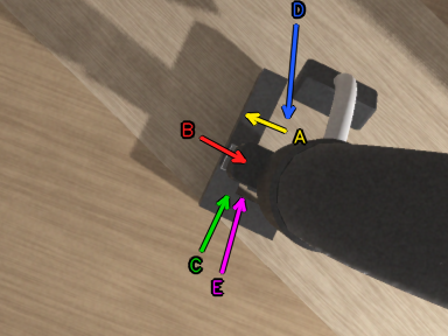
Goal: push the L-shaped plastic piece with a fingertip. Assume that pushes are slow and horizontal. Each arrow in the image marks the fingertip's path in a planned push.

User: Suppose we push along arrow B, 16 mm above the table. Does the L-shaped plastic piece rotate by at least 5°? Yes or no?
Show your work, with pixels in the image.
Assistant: The push goes from (201, 138) to (243, 160).
In the image, it goes mostly right.
The center of mass is at (244, 161).
The push's line passes through the center of mass.
Pushing right, through the center of mass, slides it with almost no turn.
Answer: No
